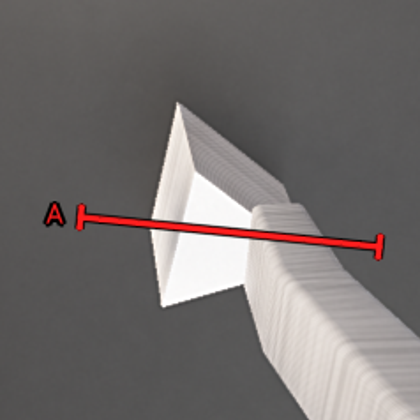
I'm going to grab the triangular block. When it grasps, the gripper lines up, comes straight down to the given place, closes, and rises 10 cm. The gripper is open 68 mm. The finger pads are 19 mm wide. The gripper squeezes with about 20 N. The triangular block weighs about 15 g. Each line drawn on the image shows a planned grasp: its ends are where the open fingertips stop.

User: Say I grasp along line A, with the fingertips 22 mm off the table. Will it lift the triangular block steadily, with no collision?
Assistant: Yes.
